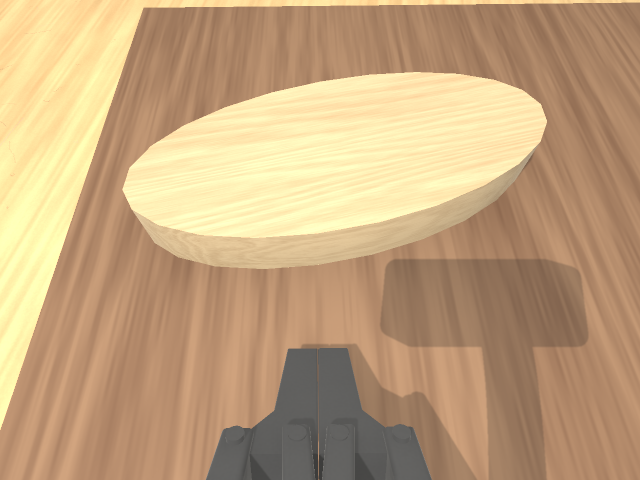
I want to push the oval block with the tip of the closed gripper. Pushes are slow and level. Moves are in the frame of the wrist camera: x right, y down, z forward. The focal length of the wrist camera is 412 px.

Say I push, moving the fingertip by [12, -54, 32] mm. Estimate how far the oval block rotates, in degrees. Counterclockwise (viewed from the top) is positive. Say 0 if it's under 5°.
0

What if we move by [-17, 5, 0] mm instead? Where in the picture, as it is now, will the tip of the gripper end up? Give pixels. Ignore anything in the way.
[265, 373]

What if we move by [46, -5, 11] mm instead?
[445, 336]

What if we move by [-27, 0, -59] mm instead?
[176, 450]
